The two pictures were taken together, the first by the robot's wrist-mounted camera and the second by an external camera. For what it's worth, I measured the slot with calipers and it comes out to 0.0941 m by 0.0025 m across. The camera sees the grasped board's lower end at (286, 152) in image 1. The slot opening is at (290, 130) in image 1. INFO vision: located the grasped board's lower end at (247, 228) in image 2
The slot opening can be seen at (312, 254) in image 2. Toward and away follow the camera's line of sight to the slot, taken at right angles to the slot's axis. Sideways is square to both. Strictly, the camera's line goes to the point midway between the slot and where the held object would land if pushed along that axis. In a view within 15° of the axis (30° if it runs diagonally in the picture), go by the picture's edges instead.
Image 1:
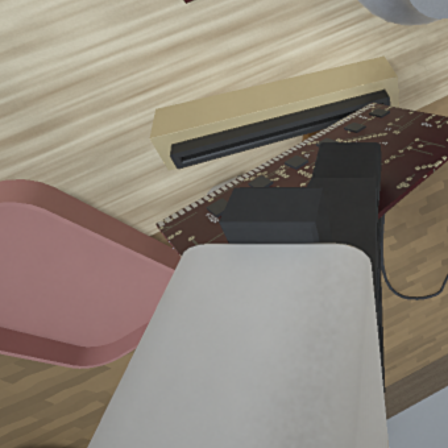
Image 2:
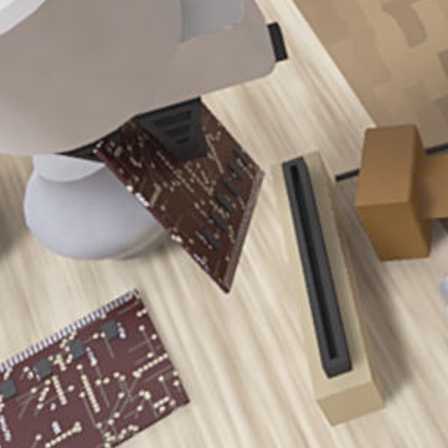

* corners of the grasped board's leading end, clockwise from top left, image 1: (163, 218), (368, 104), (368, 107), (165, 223)
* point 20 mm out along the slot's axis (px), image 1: (296, 160)
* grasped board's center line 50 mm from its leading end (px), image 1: (369, 187)
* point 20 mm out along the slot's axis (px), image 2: (296, 224)
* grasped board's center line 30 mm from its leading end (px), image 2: (193, 167)
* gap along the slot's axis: 29.8 mm
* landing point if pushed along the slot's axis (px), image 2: (273, 273)
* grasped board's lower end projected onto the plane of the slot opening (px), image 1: (277, 107)
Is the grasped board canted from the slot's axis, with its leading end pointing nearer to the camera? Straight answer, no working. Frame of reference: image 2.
yes
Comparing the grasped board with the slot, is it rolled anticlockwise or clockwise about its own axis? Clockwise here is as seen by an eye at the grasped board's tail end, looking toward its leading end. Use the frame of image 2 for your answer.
clockwise
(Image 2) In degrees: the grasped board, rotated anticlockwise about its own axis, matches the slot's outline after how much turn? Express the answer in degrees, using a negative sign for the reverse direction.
2
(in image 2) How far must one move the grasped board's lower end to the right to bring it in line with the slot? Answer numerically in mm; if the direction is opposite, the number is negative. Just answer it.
15.9
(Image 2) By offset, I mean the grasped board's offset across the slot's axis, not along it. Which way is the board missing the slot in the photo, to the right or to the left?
It's missing it to the left.
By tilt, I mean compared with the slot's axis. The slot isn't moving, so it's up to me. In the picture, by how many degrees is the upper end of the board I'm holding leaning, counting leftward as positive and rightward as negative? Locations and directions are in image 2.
13°
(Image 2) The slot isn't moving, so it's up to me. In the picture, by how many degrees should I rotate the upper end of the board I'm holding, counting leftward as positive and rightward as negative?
-13°
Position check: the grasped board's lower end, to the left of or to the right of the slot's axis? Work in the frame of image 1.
left
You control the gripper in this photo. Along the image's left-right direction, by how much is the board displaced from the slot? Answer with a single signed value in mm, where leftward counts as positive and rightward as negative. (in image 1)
+3.5 mm
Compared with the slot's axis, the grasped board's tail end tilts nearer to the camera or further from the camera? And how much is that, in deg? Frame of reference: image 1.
nearer, 23°
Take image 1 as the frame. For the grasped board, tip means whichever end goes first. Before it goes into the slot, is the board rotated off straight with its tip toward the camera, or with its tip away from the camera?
It's rotated with its tip away from the camera.
